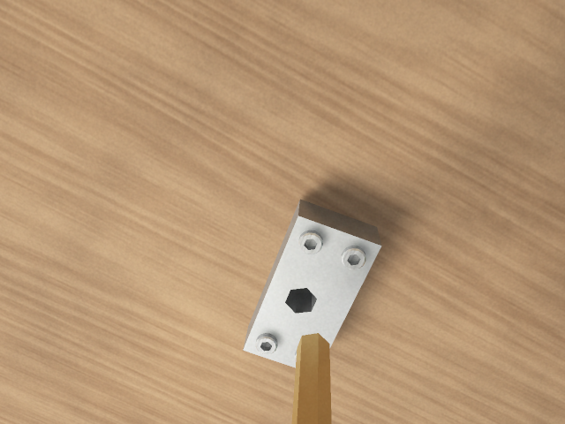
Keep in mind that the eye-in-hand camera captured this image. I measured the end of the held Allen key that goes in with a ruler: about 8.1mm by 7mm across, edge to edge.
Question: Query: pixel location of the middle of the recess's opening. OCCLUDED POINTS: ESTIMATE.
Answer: (301, 300)
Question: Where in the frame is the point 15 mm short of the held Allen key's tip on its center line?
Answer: (312, 389)
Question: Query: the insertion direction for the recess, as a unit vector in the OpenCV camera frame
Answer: [0.07, -0.40, 0.92]
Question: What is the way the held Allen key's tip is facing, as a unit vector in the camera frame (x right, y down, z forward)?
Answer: [0.07, -0.40, 0.92]
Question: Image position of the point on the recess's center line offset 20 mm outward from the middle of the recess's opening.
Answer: (297, 348)
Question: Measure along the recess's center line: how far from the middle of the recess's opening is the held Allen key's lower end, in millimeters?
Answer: 16.4 mm
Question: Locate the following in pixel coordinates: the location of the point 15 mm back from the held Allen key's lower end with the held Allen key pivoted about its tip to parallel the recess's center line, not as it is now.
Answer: (312, 389)
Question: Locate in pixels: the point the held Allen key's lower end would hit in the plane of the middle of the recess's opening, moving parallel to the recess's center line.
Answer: (313, 306)
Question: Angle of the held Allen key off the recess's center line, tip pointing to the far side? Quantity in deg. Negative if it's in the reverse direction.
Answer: 0
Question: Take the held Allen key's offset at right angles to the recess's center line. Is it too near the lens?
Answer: No
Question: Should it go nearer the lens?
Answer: Yes
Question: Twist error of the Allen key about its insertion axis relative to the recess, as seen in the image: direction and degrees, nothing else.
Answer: counterclockwise 4°
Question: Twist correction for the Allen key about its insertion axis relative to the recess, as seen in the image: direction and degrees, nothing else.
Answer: clockwise 4°
